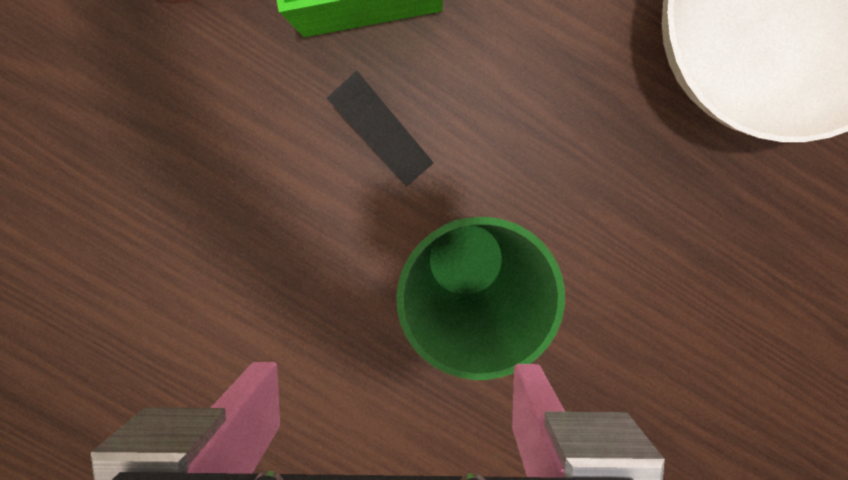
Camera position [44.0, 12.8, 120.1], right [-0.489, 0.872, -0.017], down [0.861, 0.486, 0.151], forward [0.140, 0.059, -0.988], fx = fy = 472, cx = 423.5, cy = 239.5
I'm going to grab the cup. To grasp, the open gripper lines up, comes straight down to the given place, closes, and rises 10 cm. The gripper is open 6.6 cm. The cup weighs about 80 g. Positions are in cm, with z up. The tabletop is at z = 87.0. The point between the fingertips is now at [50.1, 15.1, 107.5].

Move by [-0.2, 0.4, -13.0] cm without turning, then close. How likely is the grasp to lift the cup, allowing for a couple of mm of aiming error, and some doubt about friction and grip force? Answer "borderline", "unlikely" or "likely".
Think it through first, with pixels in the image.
Open fingertips: [361, 284] and [480, 284]
Their height above the table: 7.5 cm
Way in: clear.
The fingers overlap it by 3.3 cm from their tips.
Width at the pads: 0.6 cm
Once gripped, the pads press on it about 10° from head-on.
Weight: about 80 g
Center of mass: [471, 274], 3.7 cm horizontally from the middle of where it's gripped
The pads can hold that.
Answer: likely

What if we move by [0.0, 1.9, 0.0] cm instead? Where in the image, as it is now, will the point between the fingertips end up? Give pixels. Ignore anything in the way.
[451, 425]

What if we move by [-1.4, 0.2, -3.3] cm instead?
[428, 319]

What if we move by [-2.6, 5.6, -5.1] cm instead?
[564, 344]
